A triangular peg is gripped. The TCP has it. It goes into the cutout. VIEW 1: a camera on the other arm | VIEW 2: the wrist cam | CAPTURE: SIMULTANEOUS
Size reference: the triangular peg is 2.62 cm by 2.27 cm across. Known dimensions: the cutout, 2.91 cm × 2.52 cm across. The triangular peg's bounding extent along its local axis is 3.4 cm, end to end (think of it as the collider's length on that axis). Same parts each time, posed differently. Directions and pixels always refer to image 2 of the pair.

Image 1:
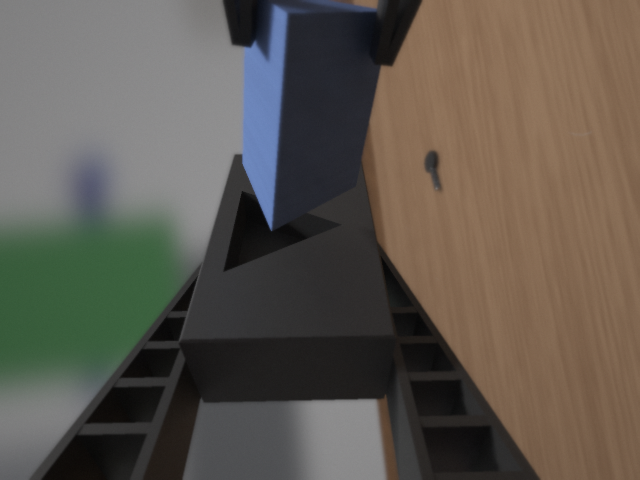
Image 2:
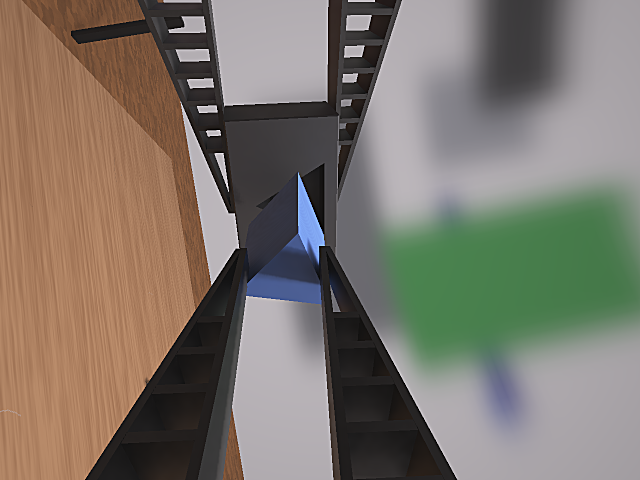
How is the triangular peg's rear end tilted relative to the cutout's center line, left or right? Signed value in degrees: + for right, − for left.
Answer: -9
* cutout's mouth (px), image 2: (301, 202)
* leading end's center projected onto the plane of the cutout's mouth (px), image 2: (286, 197)
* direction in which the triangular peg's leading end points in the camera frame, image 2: [-0.05, -0.56, 0.83]

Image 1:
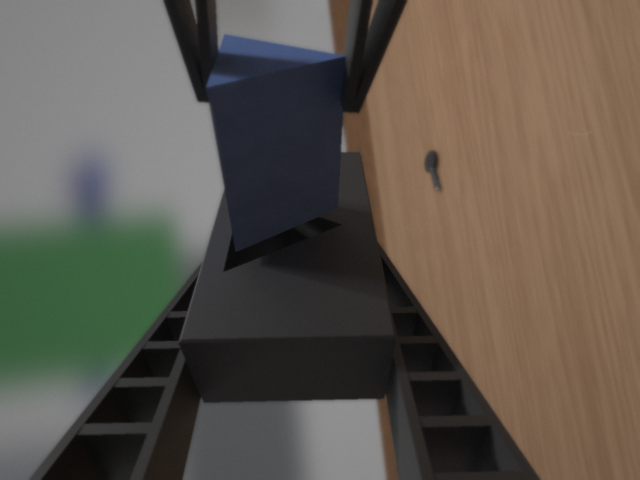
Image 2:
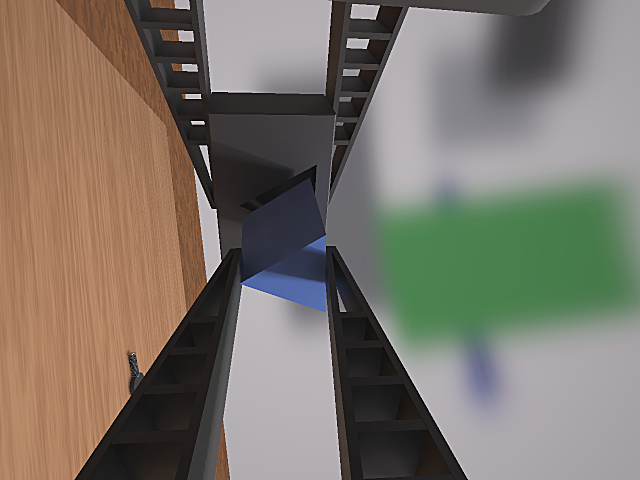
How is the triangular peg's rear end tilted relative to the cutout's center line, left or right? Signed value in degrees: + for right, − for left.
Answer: -1
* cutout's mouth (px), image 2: (289, 204)
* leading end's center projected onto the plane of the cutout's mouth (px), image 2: (287, 210)
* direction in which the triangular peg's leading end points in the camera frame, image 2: [-0.14, -0.53, 0.84]

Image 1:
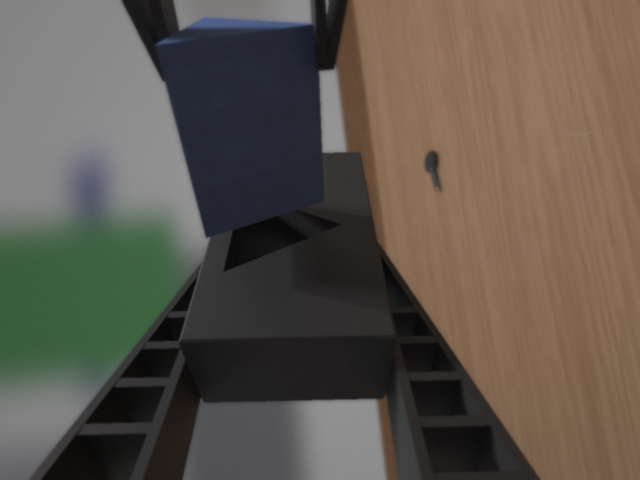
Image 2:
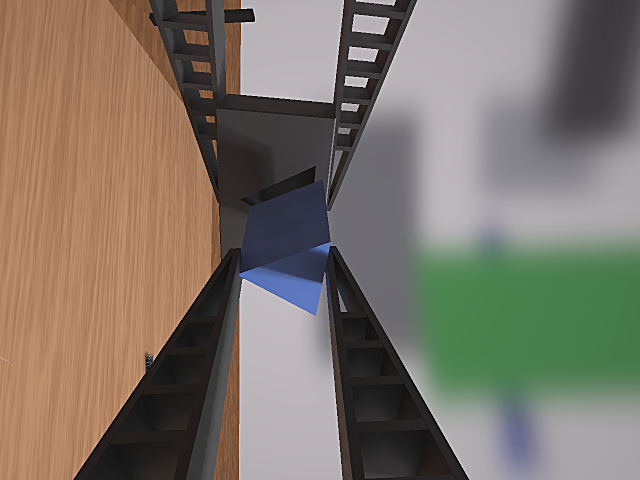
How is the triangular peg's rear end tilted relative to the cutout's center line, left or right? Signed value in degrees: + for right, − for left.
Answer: 2
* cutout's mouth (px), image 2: (288, 203)
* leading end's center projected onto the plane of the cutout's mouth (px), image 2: (295, 202)
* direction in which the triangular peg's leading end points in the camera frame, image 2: [-0.05, -0.56, 0.83]

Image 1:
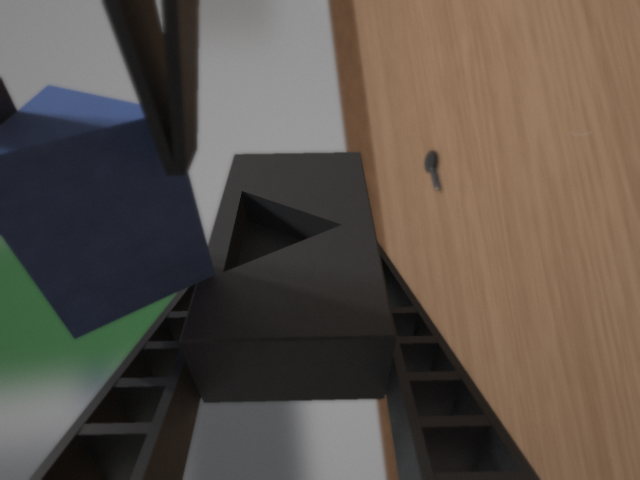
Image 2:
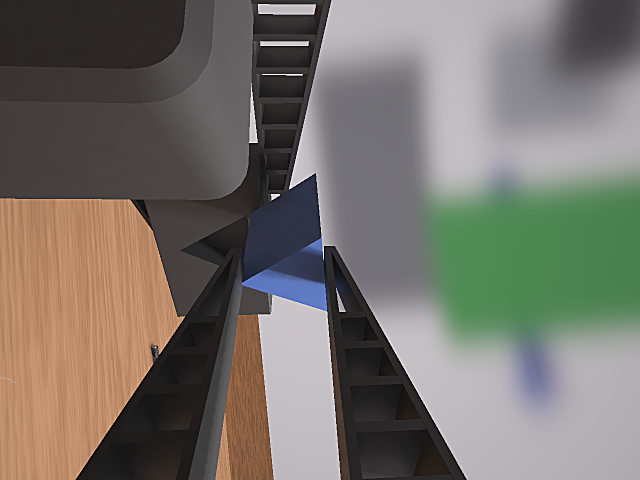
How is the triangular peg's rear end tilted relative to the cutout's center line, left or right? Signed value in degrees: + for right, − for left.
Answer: 0
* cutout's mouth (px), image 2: (227, 249)
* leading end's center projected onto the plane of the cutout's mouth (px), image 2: (296, 209)
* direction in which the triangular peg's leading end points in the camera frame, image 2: [-0.05, -0.59, 0.81]

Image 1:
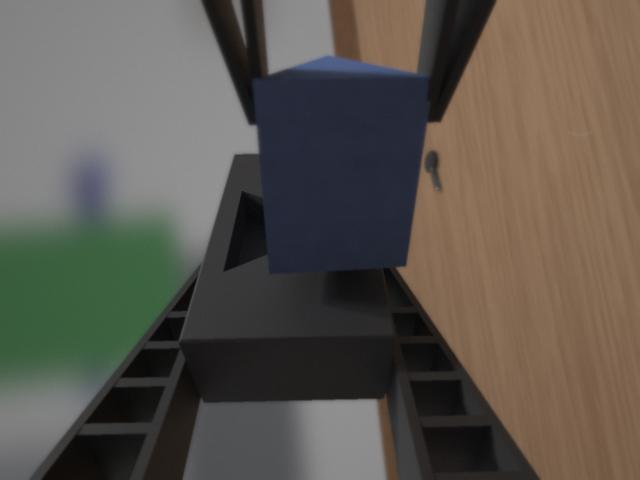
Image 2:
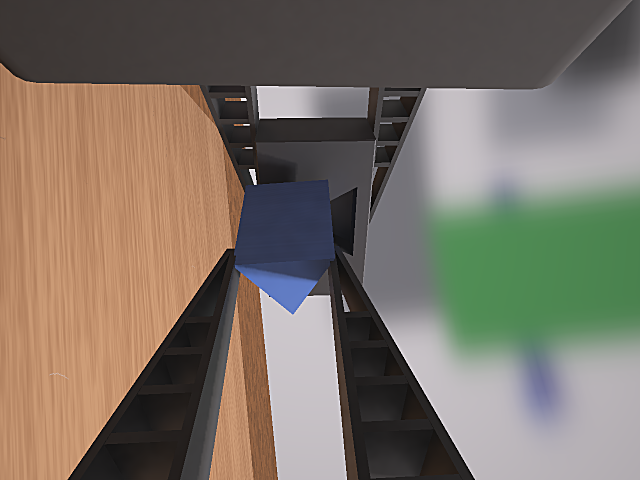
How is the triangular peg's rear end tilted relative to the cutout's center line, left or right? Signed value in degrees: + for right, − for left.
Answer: -1
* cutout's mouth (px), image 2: (331, 224)
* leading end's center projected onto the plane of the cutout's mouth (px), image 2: (289, 196)
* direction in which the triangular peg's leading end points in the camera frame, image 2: [-0.04, -0.68, 0.74]
